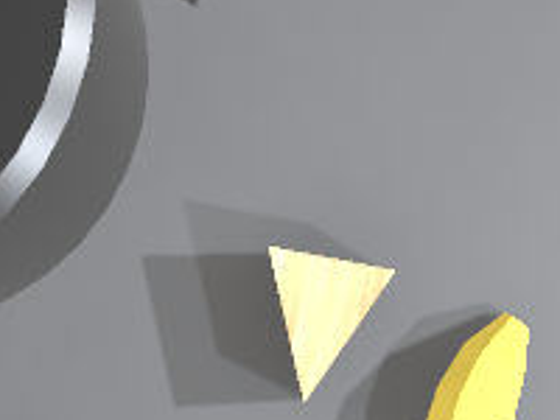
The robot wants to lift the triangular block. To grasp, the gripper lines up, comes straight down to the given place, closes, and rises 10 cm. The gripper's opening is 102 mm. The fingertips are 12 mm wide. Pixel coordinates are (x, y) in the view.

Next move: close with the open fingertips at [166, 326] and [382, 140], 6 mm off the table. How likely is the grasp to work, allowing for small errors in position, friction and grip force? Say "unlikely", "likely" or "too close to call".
too close to call
